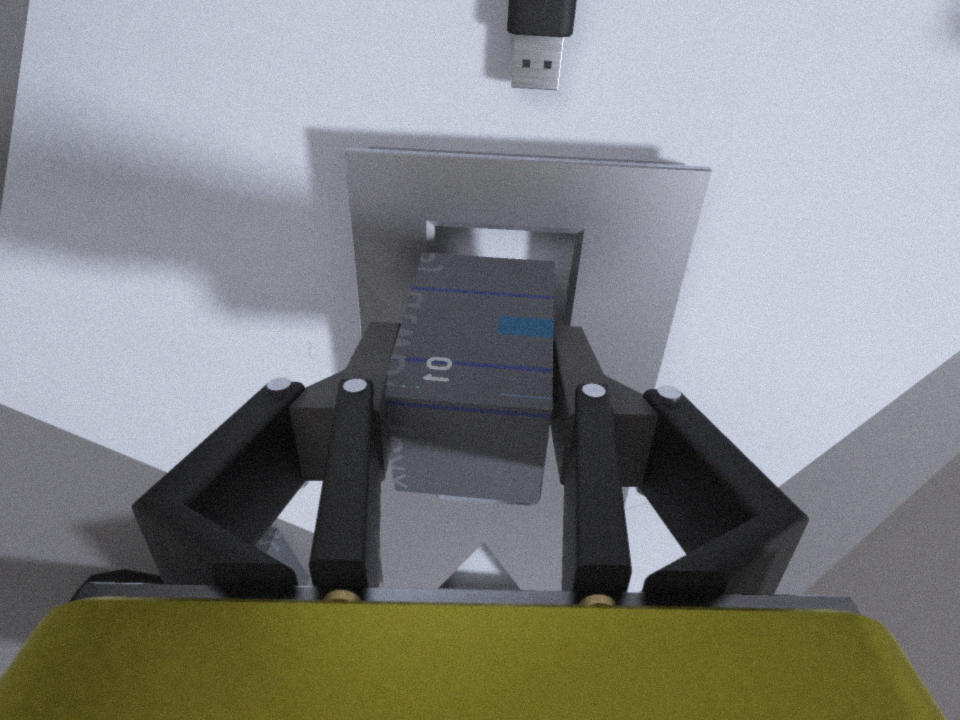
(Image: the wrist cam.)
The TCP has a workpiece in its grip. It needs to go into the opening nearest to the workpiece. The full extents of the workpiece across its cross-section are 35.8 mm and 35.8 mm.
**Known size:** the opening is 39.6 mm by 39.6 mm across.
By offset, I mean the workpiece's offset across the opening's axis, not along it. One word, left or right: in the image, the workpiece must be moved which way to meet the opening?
right
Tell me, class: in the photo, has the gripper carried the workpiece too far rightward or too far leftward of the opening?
It has carried it too far leftward.
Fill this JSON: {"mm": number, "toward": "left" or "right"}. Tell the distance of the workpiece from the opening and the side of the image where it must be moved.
{"mm": 3.8, "toward": "right"}
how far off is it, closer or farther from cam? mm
farther, 2.1 mm
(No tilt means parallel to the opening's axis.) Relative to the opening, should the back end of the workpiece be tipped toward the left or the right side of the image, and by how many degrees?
Toward the right side, 3 degrees
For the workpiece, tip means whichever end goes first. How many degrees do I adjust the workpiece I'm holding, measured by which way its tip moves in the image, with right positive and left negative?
-3°
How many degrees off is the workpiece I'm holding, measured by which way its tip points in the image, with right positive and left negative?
3°
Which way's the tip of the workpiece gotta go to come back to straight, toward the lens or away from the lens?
Away
